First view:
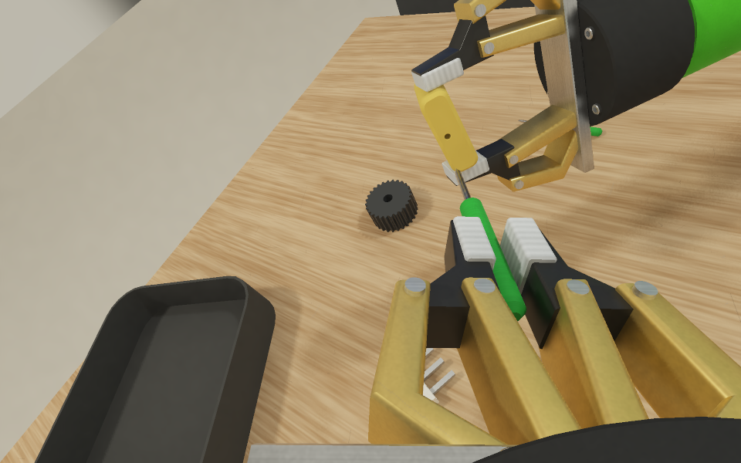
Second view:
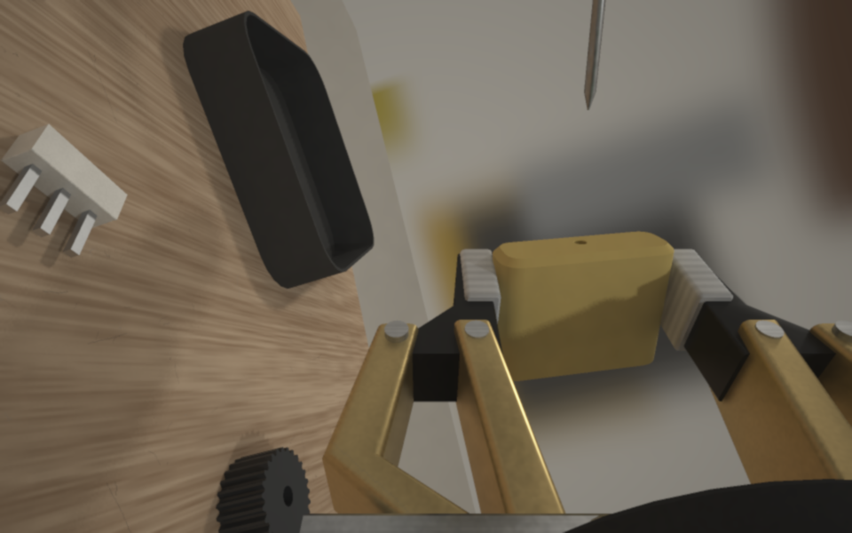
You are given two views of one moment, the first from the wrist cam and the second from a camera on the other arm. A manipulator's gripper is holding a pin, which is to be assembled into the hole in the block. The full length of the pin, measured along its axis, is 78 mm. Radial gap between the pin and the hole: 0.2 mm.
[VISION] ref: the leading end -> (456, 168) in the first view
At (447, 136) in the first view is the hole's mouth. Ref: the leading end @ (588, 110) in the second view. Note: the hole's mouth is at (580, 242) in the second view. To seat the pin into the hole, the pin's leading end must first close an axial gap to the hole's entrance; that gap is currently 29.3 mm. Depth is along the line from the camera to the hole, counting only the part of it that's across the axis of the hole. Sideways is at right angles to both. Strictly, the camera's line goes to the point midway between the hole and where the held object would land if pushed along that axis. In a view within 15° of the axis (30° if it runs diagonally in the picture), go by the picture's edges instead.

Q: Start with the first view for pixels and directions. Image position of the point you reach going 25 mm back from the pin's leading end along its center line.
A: (468, 201)
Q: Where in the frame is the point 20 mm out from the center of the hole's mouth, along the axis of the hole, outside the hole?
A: (455, 155)
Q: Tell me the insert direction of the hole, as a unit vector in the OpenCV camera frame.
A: [-0.01, -0.59, 0.81]
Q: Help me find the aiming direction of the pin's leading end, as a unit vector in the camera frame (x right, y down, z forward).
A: [0.00, -0.59, 0.81]
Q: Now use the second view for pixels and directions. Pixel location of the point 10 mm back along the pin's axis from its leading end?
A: (593, 58)
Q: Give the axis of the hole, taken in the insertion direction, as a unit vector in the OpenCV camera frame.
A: [0.03, 0.92, 0.39]
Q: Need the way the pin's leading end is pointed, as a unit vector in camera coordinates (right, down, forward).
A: [0.03, 0.92, 0.39]
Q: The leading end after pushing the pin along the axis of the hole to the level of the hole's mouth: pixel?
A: (575, 239)
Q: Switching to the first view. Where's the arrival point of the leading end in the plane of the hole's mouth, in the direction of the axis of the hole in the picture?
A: (444, 139)
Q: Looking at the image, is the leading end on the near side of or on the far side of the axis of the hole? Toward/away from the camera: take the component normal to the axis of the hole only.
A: Far side
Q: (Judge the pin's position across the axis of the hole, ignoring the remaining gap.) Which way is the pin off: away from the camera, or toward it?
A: away
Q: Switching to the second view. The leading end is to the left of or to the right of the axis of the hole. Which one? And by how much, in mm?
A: 1 mm left
